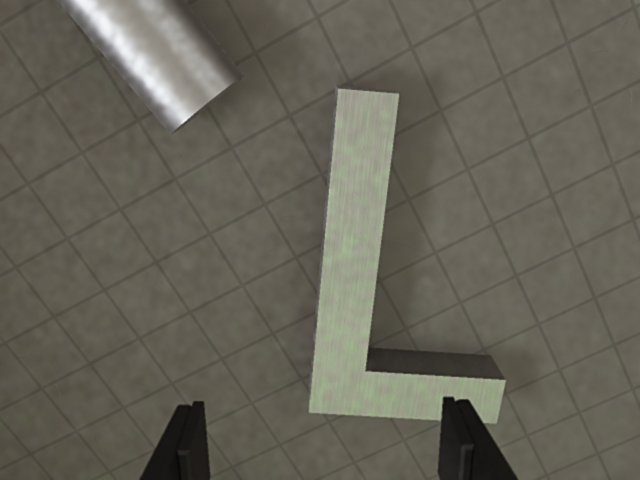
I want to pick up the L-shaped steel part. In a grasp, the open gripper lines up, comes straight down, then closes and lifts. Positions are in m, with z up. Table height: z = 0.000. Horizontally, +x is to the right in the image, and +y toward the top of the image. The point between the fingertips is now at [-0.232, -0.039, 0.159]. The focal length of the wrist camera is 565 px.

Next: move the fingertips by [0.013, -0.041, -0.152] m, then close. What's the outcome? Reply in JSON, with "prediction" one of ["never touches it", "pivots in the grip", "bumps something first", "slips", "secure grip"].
{"prediction": "secure grip"}
